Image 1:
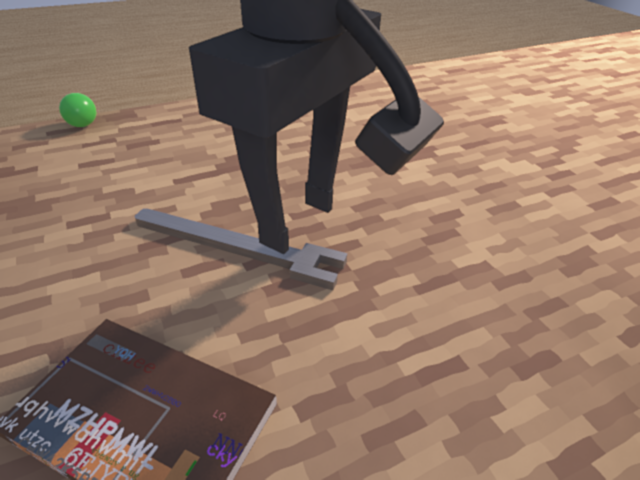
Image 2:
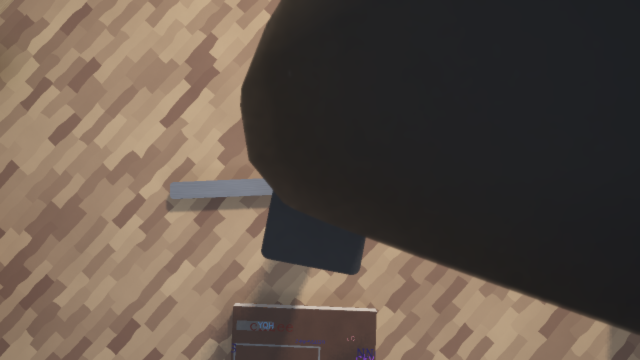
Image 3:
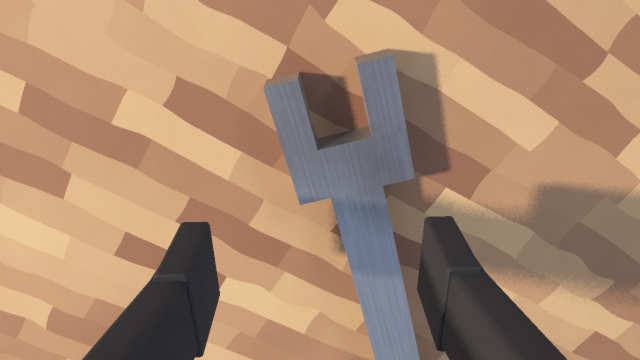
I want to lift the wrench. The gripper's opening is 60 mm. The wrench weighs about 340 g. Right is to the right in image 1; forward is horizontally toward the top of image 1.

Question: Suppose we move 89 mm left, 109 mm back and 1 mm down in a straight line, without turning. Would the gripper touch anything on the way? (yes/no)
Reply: no
